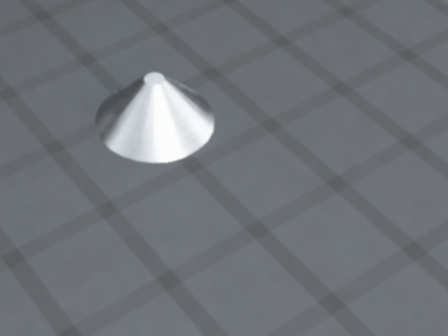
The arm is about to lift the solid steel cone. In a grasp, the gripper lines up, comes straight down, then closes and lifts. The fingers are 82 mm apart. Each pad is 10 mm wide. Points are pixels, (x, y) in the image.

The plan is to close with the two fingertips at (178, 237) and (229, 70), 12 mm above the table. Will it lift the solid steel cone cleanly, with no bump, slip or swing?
No
